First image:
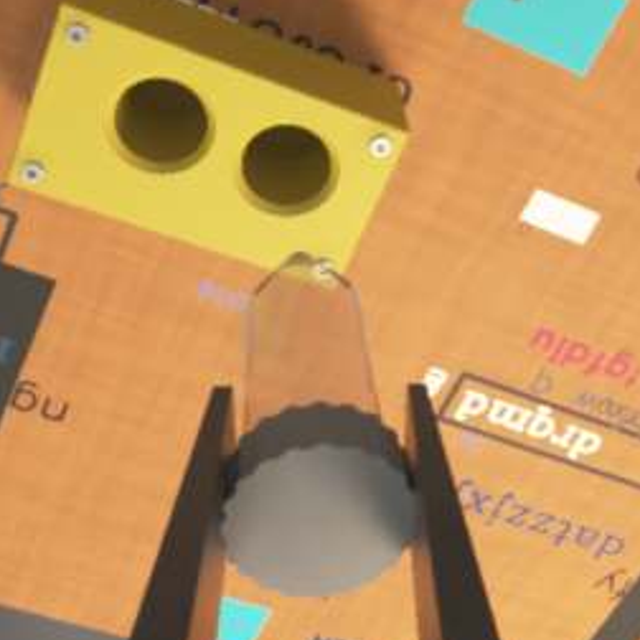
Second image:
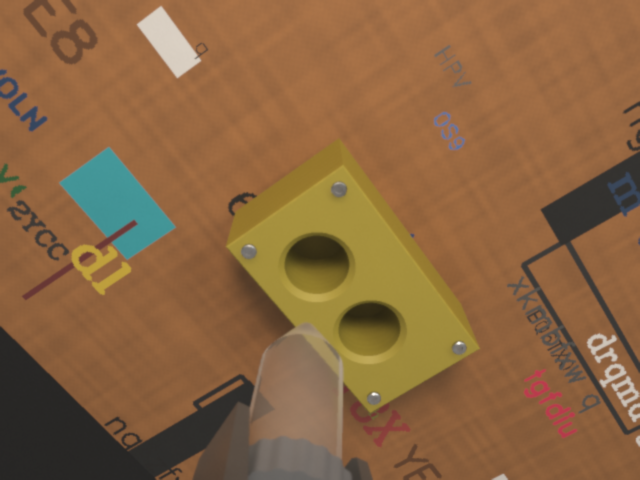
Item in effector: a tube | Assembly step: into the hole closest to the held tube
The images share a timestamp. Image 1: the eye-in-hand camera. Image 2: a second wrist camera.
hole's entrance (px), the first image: (286, 169)
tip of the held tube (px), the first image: (299, 262)
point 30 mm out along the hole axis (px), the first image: (282, 232)
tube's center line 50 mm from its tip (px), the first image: (313, 436)
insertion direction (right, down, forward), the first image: [-0.06, -0.39, 0.92]
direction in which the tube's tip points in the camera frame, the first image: [-0.11, -0.37, 0.92]
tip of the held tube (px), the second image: (306, 330)
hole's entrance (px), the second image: (316, 268)
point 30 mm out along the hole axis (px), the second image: (317, 313)
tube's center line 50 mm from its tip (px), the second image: (290, 459)
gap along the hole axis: 42 mm
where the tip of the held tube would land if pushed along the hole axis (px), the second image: (307, 263)
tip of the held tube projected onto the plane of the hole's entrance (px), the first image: (301, 168)

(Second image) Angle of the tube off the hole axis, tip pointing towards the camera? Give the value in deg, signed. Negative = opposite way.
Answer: 0

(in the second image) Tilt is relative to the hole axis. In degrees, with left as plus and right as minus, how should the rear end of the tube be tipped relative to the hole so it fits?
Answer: -3°

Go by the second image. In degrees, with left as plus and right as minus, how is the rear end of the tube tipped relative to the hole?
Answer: +3°

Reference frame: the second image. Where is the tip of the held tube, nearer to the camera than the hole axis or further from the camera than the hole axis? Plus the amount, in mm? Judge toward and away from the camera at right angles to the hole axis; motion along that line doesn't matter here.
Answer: nearer, 2 mm

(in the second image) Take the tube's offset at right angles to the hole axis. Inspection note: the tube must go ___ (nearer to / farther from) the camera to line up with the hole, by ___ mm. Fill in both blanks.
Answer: Farther from, 2 mm

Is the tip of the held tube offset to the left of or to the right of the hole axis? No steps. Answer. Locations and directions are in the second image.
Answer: left
